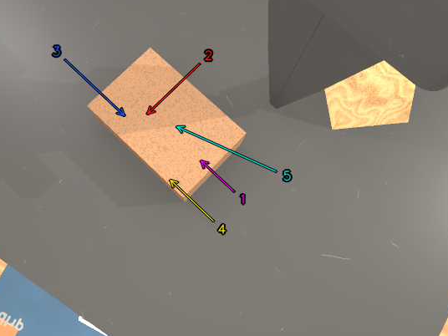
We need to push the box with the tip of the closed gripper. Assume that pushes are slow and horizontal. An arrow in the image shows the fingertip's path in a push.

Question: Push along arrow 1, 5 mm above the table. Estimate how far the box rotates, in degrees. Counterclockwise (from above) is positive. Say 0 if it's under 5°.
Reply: 0
